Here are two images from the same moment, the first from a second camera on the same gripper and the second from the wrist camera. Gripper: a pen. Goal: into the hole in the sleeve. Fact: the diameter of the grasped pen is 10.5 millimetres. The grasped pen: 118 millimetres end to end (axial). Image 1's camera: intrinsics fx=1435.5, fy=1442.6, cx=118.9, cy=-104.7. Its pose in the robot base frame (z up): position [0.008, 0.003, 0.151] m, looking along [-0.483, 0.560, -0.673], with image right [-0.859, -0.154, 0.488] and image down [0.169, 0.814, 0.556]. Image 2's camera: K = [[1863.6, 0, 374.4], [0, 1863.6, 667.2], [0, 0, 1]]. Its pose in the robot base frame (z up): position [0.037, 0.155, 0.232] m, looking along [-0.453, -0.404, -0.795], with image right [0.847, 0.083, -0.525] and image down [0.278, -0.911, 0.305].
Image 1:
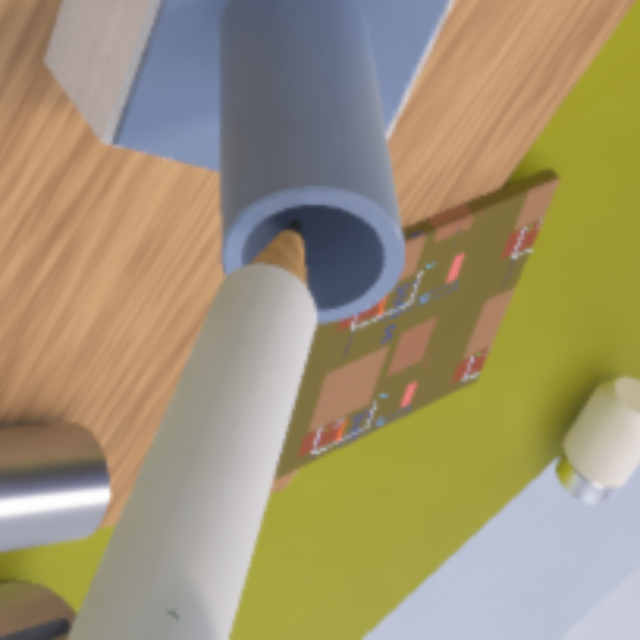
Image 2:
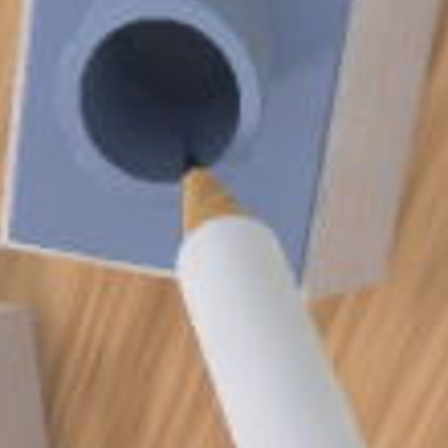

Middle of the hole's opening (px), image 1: [312, 259]
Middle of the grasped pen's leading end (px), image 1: [296, 223]
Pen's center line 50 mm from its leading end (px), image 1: [206, 478]
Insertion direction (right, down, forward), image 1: [0.05, -0.50, 0.87]
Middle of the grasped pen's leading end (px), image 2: [188, 156]
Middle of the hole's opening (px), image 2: [160, 102]
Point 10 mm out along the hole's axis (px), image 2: [152, 122]
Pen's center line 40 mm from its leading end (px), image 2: [272, 374]
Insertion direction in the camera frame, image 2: [-0.02, -0.47, 0.88]
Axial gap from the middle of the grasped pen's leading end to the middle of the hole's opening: 0.3 mm
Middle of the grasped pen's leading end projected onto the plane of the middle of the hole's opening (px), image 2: [188, 155]
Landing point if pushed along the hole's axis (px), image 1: [296, 221]
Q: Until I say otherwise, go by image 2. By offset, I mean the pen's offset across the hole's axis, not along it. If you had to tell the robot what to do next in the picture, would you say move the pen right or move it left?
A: I'd say move it left.
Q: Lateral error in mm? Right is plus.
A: 2.7 mm
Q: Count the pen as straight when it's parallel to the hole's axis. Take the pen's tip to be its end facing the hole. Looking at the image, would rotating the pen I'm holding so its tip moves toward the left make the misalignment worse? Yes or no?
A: Yes
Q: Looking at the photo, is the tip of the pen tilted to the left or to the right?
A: To the left.
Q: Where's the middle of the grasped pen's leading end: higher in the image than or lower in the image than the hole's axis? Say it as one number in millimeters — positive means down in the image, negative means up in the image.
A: 5.5
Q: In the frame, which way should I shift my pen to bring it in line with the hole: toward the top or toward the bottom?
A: top
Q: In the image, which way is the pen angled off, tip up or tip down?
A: Tip up
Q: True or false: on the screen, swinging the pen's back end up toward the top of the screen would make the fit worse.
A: False
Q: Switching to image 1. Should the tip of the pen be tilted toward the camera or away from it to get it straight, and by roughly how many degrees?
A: Toward the camera, 19°
